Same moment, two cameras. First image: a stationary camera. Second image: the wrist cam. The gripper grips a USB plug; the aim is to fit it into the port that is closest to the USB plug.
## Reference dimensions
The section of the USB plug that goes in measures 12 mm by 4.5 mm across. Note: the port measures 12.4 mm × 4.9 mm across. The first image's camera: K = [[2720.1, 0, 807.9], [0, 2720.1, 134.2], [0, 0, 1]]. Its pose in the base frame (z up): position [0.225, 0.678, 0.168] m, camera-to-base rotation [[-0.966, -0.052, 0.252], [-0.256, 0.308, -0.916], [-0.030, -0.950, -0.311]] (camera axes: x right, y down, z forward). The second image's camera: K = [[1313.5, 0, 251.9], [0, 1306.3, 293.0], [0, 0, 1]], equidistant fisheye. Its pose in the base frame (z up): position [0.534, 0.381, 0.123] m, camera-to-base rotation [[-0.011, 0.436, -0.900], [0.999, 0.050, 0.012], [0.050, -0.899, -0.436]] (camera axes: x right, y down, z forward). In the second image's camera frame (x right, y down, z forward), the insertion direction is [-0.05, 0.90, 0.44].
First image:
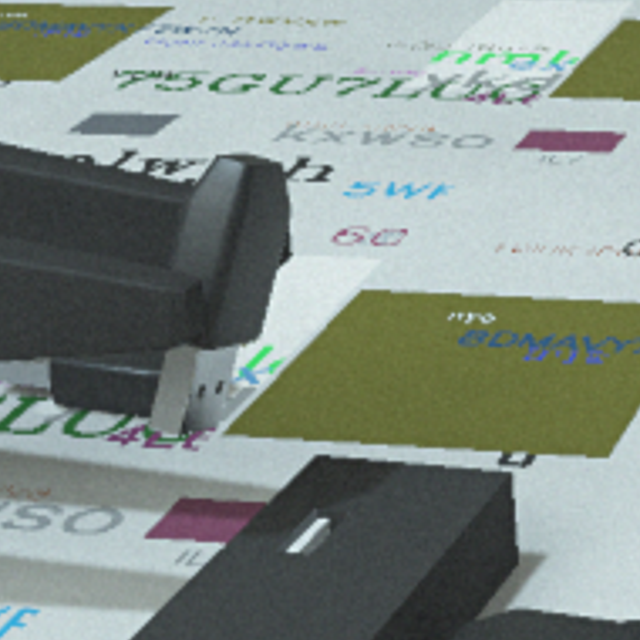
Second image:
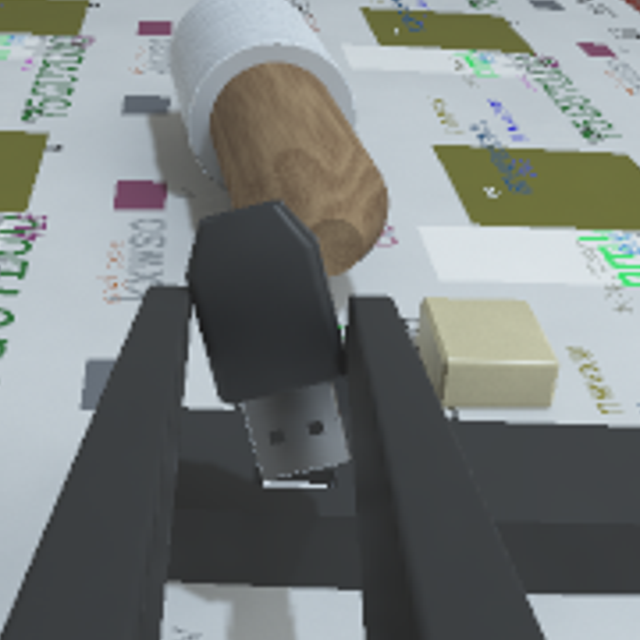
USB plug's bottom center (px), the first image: (183, 427)
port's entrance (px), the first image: (313, 530)
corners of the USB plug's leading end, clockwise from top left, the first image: (146, 427), (188, 417), (219, 427), (178, 438)
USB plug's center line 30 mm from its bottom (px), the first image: (240, 201)
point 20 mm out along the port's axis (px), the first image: (300, 386)
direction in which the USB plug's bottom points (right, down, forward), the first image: [-0.25, 0.96, 0.07]
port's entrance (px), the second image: (294, 477)
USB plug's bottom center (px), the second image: (306, 465)
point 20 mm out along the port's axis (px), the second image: (304, 361)
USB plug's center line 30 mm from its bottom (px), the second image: (250, 252)
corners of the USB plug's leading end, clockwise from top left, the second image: (263, 469), (349, 449), (351, 461), (262, 481)
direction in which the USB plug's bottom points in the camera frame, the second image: [0.25, 0.94, 0.22]
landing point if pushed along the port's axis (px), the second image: (299, 544)
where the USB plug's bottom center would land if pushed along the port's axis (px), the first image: (194, 520)
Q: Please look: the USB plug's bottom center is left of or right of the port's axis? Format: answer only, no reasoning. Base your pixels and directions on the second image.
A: right
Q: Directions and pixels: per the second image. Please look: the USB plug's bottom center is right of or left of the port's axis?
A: right
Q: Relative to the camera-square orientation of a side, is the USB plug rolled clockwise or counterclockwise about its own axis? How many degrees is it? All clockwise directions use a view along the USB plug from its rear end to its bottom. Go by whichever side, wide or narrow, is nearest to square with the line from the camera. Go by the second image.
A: clockwise, 5°
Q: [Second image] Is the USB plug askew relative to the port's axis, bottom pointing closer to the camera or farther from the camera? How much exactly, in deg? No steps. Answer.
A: closer, 12°
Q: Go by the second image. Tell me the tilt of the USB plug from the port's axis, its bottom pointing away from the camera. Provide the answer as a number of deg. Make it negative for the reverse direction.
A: -12
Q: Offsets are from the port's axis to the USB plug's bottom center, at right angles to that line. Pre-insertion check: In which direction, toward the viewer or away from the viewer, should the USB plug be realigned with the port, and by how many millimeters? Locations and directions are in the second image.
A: Away from the viewer, 16.6 mm
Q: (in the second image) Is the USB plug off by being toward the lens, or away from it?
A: Toward the lens, 16.6 mm.
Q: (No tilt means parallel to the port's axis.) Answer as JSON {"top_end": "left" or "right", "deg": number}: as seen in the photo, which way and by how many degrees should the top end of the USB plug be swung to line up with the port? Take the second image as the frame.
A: {"top_end": "right", "deg": 18}
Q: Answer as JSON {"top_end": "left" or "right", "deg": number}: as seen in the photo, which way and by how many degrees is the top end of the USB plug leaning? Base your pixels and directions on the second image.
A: {"top_end": "left", "deg": 18}
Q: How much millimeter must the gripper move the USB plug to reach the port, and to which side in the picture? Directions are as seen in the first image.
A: 14.8 mm to the right
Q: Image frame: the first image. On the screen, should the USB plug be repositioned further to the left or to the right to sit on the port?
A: It should be repositioned further to the right.
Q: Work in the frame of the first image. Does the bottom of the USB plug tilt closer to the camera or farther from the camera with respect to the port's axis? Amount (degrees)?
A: closer, 10°
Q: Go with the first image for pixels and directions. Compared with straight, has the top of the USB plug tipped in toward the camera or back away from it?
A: It has tipped 10 degrees back away from the camera.
